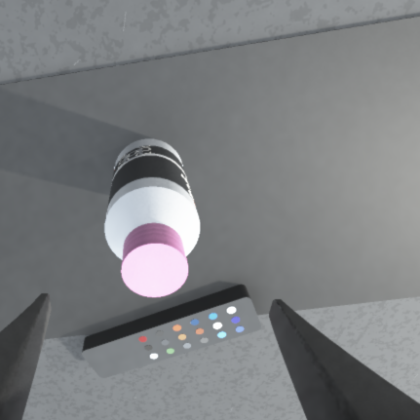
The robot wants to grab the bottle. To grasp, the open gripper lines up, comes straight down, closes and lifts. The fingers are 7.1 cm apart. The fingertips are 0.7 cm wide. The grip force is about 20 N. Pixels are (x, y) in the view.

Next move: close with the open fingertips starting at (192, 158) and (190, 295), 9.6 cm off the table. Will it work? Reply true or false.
false
